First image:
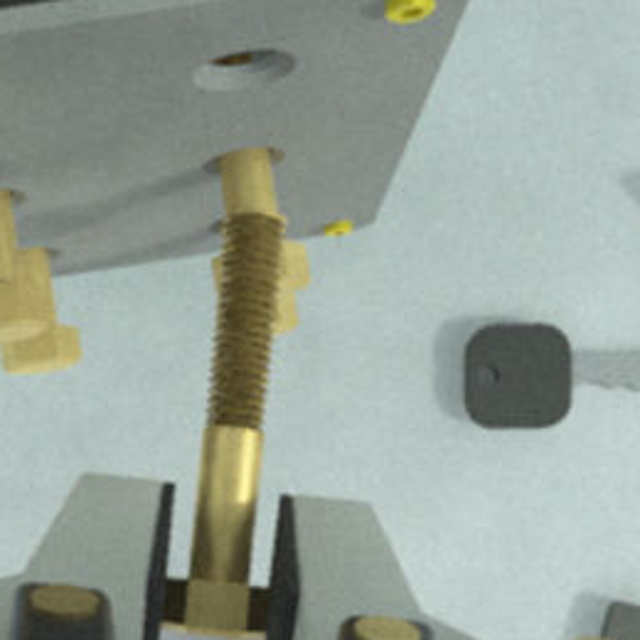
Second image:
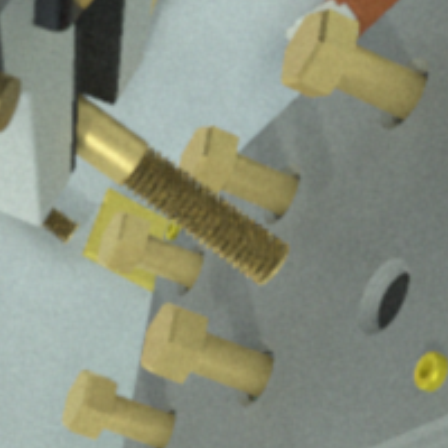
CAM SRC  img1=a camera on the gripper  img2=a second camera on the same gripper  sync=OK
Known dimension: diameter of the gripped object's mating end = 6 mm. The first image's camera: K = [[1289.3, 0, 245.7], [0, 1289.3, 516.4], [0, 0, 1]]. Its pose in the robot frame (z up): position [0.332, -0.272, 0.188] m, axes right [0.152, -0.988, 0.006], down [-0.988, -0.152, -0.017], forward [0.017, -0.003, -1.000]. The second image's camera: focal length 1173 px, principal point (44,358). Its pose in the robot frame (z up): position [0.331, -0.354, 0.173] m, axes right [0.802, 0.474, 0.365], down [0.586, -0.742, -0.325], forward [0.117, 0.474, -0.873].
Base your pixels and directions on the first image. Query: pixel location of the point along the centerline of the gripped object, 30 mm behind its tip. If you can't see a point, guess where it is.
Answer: (223,534)
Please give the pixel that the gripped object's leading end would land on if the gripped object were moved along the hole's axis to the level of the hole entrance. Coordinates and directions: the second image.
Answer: (363,302)
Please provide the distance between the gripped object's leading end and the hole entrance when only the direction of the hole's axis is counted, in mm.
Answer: 12.3 mm
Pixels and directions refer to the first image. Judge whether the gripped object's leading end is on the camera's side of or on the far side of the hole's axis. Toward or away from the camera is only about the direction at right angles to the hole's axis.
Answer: far side
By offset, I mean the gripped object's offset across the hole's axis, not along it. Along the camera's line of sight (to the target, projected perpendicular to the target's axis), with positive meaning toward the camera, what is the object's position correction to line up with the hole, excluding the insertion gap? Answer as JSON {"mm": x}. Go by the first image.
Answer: {"mm": 3.8}
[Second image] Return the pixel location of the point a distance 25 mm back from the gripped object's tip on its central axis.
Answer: (99,139)
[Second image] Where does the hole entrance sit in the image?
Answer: (383,296)
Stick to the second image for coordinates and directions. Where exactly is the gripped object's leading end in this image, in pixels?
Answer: (274,265)
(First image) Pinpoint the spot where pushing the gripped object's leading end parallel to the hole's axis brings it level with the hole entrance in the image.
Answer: (235,87)
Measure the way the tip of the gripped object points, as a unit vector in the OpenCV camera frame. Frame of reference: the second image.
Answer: [0.82, 0.55, 0.16]
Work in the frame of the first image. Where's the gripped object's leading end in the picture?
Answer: (256,216)
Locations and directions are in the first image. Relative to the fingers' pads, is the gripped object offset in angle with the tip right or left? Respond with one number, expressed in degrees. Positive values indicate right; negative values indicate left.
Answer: 0
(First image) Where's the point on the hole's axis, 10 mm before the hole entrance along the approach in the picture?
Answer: (262,178)
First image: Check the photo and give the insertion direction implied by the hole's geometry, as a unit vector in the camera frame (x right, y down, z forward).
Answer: [-0.16, -0.99, 0.02]
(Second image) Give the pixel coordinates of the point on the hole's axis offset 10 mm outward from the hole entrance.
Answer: (309,265)
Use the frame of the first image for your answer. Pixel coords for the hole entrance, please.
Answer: (244,70)
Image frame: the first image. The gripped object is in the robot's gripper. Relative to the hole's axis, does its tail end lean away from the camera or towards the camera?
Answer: towards
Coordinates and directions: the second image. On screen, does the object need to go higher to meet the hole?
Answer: Yes
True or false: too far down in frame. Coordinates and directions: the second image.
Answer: True
